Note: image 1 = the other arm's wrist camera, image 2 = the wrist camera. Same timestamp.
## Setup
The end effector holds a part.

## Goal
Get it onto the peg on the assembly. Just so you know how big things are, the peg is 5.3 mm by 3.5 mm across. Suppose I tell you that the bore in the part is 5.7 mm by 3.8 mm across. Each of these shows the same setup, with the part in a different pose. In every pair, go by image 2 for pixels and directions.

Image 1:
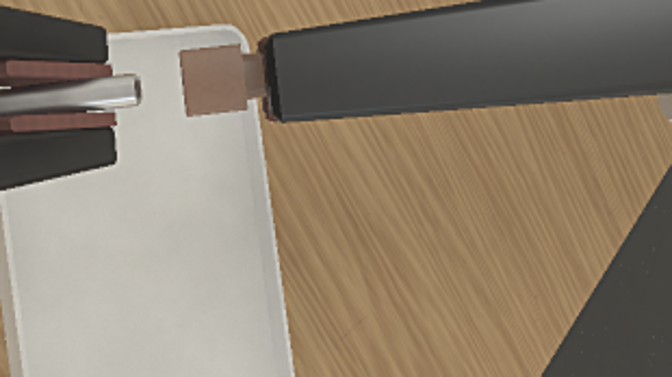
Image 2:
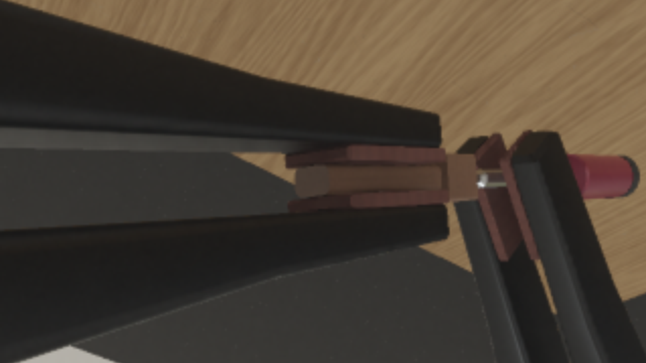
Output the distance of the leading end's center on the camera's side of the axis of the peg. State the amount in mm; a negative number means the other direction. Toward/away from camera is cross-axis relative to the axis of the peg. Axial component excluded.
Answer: 0

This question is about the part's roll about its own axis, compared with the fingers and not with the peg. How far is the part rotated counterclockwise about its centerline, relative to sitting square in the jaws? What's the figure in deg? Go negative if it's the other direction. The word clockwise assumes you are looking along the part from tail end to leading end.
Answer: 0.0

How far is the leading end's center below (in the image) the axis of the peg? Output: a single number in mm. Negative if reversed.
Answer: 0

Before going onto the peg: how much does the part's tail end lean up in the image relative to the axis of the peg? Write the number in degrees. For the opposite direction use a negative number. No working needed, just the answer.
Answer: 0.0

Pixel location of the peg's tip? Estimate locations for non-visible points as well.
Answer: [473, 178]

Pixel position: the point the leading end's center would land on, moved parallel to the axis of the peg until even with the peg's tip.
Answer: [473, 178]

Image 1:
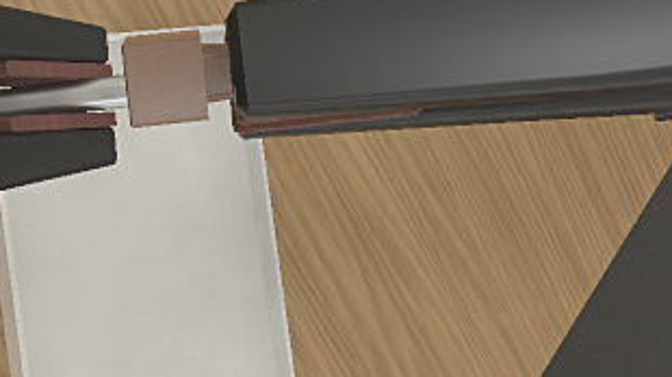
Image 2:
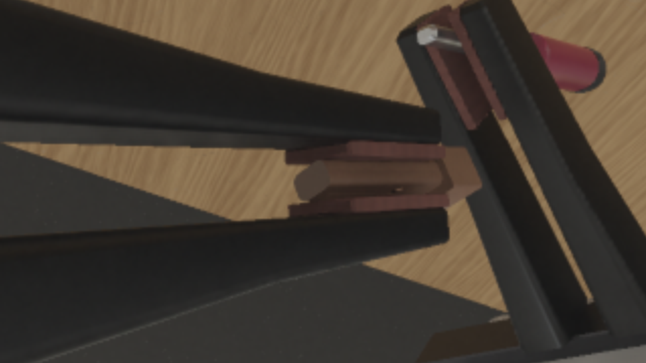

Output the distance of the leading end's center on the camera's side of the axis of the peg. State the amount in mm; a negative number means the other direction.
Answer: 11

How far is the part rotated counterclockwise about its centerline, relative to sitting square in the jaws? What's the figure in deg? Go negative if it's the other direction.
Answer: 22.5

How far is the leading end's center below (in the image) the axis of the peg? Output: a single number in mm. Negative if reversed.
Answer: 28

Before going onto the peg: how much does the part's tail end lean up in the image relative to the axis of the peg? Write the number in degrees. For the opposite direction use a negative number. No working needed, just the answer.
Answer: 0.2

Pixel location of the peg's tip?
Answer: [424, 33]

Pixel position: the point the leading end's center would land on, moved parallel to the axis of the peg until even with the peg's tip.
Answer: [455, 178]

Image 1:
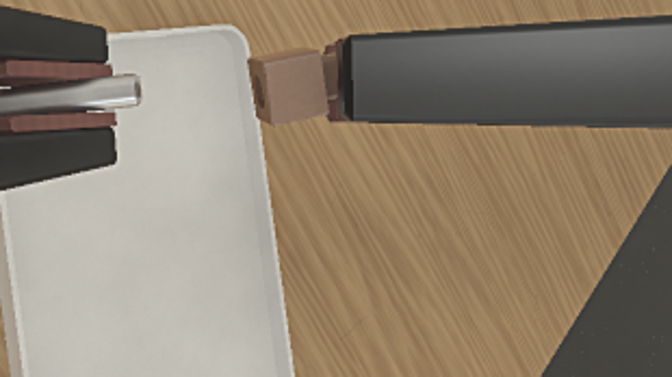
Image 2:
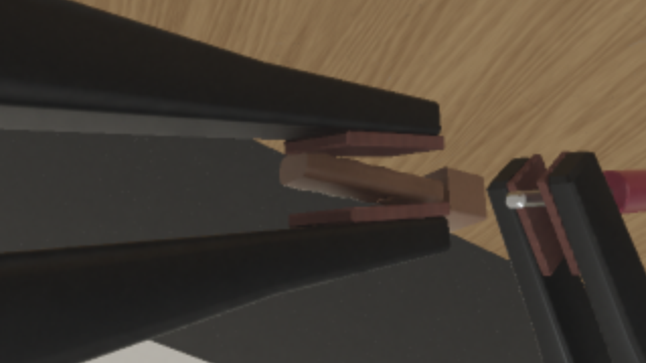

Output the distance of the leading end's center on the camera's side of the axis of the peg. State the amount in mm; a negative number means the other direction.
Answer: 3

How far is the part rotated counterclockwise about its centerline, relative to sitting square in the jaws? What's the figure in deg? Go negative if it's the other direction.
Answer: 11.5

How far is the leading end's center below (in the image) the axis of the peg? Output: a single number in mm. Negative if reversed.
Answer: 0

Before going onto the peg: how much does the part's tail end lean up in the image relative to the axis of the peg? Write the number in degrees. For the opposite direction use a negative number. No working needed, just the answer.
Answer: 11.9

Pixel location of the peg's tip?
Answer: [513, 199]

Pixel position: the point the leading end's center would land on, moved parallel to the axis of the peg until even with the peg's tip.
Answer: [523, 200]
